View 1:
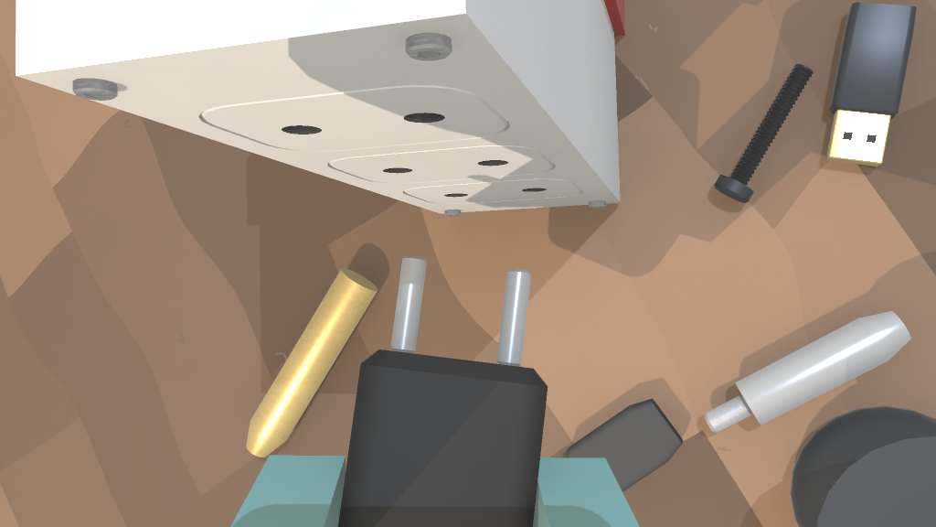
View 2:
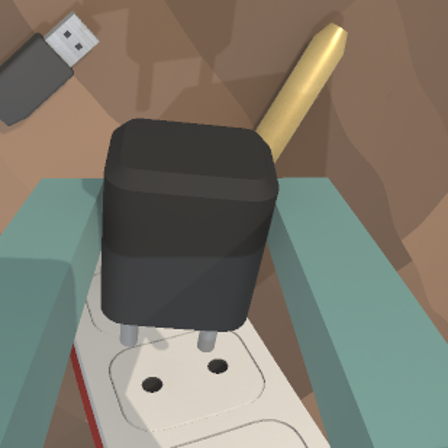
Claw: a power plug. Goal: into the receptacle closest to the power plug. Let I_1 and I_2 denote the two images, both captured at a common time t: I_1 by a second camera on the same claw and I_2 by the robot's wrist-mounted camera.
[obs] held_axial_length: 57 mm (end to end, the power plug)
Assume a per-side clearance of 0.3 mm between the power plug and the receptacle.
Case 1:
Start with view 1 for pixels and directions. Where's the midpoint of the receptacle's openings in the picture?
(444, 166)

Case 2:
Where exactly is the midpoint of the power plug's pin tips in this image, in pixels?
(467, 263)

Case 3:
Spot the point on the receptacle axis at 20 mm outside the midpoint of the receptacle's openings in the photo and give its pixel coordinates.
(446, 272)

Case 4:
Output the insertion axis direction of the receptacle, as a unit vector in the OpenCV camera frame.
[-0.03, -1.00, 0.05]

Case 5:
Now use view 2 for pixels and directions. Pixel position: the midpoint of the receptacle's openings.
(185, 375)

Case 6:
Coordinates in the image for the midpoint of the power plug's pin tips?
(167, 344)

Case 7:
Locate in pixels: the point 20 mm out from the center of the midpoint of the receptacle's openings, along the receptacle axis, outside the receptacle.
(181, 324)

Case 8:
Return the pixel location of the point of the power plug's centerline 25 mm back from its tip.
(176, 272)

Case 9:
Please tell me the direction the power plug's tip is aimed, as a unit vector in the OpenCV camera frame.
[-0.12, 0.85, 0.51]

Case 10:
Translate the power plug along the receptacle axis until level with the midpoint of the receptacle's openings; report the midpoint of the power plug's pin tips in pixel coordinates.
(171, 391)

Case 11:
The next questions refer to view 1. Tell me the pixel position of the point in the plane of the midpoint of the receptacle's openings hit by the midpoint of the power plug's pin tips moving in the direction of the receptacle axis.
(464, 161)

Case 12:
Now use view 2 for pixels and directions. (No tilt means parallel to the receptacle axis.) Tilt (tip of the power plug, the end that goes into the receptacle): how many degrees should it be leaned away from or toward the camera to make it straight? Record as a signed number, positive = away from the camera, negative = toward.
-5°

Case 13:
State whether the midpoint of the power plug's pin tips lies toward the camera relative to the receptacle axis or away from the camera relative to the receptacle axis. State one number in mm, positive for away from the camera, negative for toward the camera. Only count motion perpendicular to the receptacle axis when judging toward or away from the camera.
-5.3

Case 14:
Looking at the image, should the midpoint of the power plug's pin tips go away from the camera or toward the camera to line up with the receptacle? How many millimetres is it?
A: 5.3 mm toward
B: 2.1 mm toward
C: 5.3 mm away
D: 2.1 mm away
C

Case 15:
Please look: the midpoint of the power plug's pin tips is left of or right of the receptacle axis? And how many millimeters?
4.0 mm left

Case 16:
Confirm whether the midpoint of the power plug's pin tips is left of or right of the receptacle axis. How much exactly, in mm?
4.0 mm left

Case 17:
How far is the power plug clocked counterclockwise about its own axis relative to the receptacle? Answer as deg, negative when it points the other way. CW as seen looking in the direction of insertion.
-19

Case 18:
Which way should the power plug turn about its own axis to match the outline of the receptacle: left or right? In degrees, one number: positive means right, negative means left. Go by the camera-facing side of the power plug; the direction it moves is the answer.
19

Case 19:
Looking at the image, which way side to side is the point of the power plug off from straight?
Left

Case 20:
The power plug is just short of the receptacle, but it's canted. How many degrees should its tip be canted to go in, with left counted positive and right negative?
-8°

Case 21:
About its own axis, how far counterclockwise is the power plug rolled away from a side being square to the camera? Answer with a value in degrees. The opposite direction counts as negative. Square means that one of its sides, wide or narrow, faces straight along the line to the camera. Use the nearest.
5

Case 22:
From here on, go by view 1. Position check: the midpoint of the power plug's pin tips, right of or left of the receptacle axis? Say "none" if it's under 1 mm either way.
Right

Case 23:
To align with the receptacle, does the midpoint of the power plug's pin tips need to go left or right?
Left
